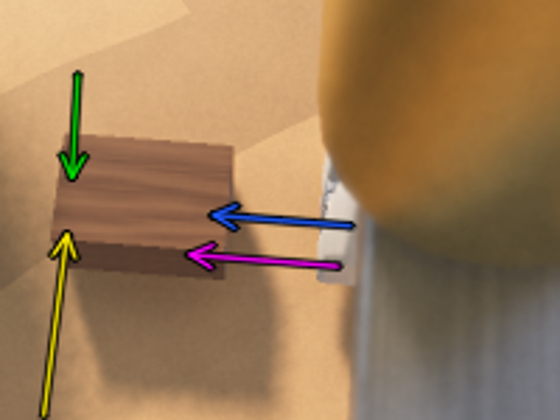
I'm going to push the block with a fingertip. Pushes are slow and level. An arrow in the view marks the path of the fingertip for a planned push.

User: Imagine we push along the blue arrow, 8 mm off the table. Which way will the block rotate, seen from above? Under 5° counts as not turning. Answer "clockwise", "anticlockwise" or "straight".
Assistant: straight
